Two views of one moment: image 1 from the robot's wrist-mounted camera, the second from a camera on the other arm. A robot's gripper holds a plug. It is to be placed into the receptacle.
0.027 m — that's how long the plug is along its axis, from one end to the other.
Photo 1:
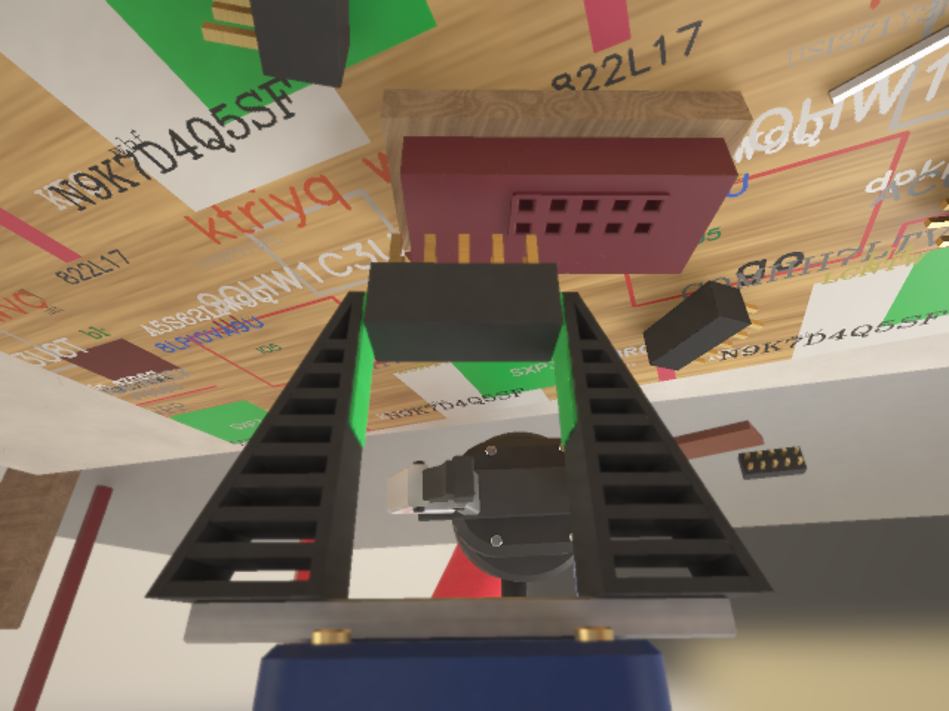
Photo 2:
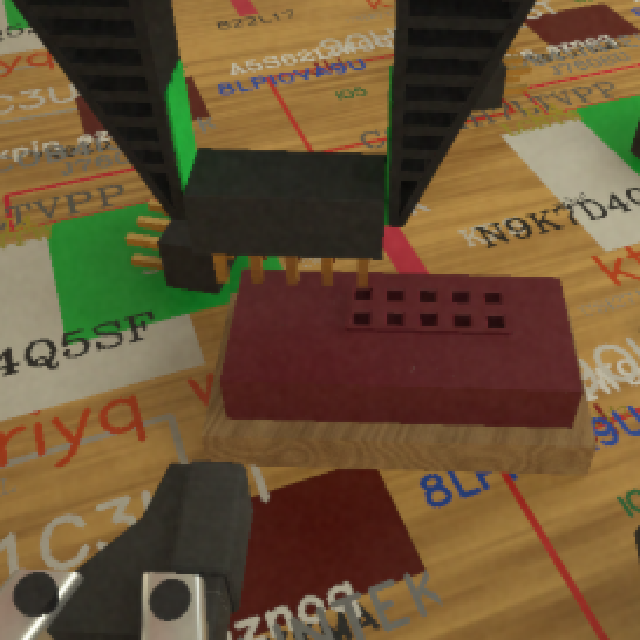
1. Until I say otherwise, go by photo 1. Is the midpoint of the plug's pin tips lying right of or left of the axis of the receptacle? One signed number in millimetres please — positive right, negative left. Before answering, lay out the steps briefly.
Leading end at (463, 248), receptacle at (586, 218)
Gap along the axis ≈ 10.7 mm
Pushed straight in, it lands at (463, 217)
Its miss has a component of 121.8 px left
Scale that way ≈ 3.9 px/mm
Offset = 121.8 / 3.9 = 31.2 mm
Answer: -31.2
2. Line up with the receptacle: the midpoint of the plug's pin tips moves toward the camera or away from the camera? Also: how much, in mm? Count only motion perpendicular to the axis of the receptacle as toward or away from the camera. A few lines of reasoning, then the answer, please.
Photo 1: leading end at (463, 248), receptacle at (586, 218)
Photo 2: leading end at (294, 269), receptacle at (427, 306)
Let g be the gap along the axis, d the offset away from photo 1's camera, and s the offset to the right in photo 1
s ≈ -31.2 mm
In photo 1 it looks 0.6 mm out along the axis: 0.72 g + 0.68 d + 0.11 s = 0.6
In photo 2 it looks 5.9 mm out along the axis: 0.71 g - 0.69 d + 0.17 s = 5.9
Solving: g = 10.6 mm, d = -5.3 mm
Answer: away, 5.3 mm
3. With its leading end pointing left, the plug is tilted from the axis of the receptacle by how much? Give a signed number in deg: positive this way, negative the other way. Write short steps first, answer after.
Leading end at (463, 248)
20 mm back along its center line: (463, 316)
If it were straight, that would be at (463, 316)
The difference has a component of 0.0 px left
At about 4.37 px/mm, that's 0.0 / 4.37 = 0.0 mm
Its tail end leans asin(0.0 / 20) = 0° that way
Answer: 0
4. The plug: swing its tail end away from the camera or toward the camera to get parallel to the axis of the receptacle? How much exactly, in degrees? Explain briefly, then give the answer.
If it were straight, the plug would be seen about 48° from end-on
It's seen about 48° from end-on
Its tail end leans 48 - 48 = 0°
Answer: 0°
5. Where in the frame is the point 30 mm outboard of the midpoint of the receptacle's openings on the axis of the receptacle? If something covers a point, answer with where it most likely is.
(602, 314)
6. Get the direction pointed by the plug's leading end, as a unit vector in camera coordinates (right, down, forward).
[-0.01, -0.87, 0.49]
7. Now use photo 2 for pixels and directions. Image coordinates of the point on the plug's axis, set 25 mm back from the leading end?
(288, 182)
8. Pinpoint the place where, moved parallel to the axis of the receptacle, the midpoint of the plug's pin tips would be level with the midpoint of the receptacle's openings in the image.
(297, 302)
